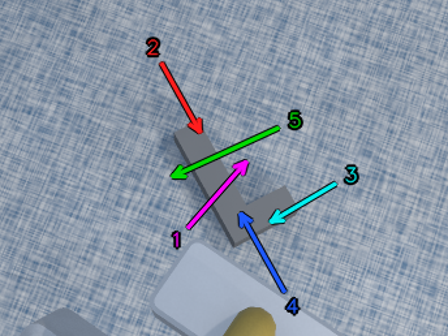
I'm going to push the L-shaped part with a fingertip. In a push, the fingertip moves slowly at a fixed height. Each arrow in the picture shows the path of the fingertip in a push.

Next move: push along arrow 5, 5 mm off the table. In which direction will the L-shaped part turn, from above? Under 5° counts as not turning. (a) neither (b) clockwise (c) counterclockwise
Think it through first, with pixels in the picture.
The push goes from (277, 128) to (173, 176).
In the picture, it goes mostly left.
The center of mass is at (229, 190).
The push's line passes above the center of mass.
Pushing left, above the center of mass, turns it counterclockwise.
Answer: c
